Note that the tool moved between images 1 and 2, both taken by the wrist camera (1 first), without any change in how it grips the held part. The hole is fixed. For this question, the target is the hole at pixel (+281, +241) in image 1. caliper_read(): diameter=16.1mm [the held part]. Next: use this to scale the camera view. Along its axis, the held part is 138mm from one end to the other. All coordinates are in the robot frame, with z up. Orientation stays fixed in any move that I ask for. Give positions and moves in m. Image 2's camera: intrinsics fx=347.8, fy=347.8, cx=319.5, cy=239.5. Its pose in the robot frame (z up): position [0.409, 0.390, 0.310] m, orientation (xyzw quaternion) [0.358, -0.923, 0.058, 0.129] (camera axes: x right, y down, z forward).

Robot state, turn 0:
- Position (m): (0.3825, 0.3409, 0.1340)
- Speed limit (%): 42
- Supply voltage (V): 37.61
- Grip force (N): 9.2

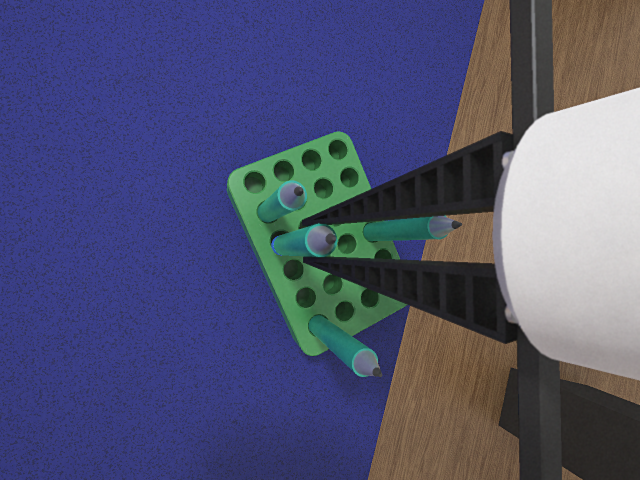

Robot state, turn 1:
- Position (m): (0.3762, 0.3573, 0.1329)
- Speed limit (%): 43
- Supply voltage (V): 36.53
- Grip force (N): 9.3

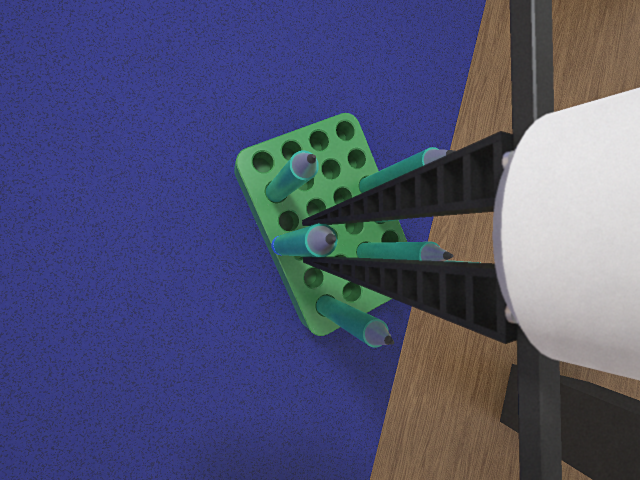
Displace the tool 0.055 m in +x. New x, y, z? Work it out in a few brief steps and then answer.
Now at (0.3762, 0.3573, 0.1329)
Move by (0.0550, 0.0000, 0.0000)
x: 0.3762 + 0.0550 = 0.4312
y: 0.3573 + 0.0000 = 0.3573
z: 0.1329 + 0.0000 = 0.1329
Answer: (0.4312, 0.3573, 0.1329)
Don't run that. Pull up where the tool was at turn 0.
(0.3825, 0.3409, 0.1340)
